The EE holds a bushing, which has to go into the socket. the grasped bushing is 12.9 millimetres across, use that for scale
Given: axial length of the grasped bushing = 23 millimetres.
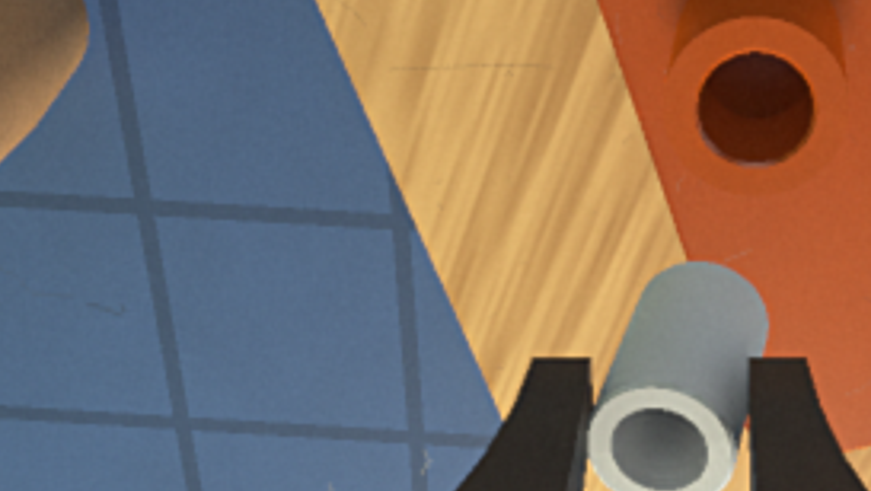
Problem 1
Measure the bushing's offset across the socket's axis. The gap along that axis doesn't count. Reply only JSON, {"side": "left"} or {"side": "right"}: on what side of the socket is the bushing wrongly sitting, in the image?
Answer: {"side": "left"}
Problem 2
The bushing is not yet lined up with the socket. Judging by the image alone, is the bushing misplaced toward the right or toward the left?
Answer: Toward the left
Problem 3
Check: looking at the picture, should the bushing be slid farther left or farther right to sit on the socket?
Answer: Farther right
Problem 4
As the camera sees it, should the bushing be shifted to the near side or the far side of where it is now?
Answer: the near side
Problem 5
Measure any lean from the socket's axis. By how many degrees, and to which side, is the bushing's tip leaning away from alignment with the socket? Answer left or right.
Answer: 6 degrees, right
